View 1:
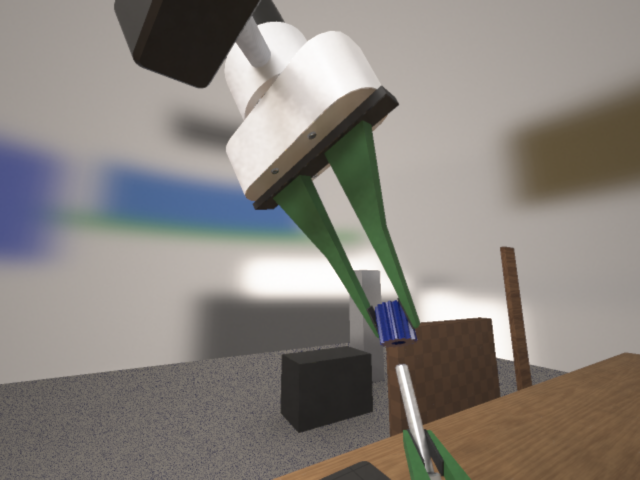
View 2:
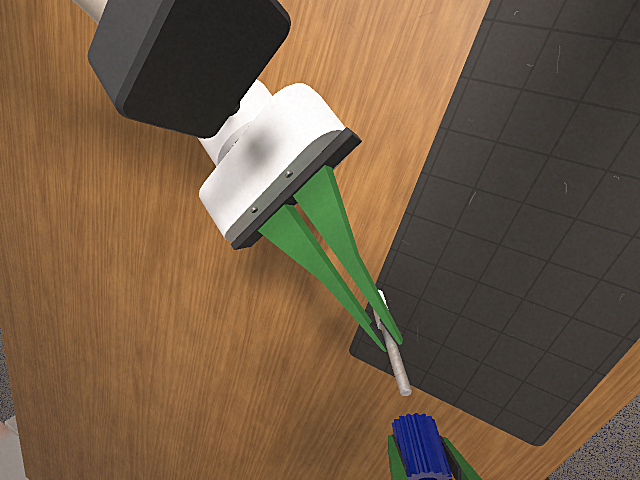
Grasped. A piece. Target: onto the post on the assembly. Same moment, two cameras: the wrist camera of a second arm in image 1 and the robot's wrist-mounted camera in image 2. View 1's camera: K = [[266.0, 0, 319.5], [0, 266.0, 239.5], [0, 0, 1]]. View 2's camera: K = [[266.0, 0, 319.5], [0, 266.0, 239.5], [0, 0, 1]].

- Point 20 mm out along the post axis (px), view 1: (391, 327)
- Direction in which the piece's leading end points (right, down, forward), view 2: [0.02, -0.54, 0.84]
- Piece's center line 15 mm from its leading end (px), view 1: (393, 316)
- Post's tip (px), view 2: (406, 393)
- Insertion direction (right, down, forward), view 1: [0.08, 0.79, -0.61]
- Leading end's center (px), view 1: (398, 342)
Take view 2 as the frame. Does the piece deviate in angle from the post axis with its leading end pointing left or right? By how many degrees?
3° right
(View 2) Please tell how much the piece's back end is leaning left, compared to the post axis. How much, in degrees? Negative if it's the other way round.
+3
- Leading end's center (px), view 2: (413, 423)
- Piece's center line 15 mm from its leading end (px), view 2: (422, 462)
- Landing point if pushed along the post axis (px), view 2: (405, 397)
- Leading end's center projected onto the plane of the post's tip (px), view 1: (404, 366)
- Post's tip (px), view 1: (401, 365)
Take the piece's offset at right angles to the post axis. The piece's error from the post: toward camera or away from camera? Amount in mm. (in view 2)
Away from camera, 3.3 mm.
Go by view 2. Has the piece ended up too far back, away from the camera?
Yes
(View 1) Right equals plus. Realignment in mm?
-1.6 mm
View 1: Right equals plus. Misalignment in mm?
1.6 mm
